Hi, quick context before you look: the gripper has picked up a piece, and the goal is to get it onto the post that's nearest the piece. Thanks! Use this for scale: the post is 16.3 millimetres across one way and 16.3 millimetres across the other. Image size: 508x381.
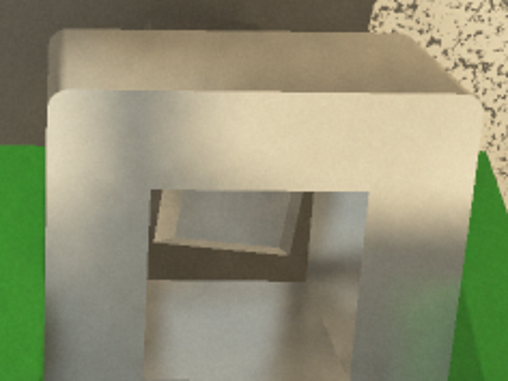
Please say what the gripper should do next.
Swing the piece's rear end 3° away from the camera, pivoting on its leading end. Turn it 6° clockwise, as seen from its rear end. Move the piece 1.6 mm right. Then slide it straight on.
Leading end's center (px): x=223, y=200
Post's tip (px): x=236, y=195
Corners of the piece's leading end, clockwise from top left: x=48, y=27, x=418, y=32, x=381, y=356, x=45, y=352
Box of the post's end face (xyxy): [174, 141, 299, 247]
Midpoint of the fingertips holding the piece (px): x=229, y=191
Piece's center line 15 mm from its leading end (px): x=243, y=261
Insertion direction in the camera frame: [-0.01, -0.36, 0.93]
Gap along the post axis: 1.4 mm
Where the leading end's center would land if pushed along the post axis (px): x=221, y=194
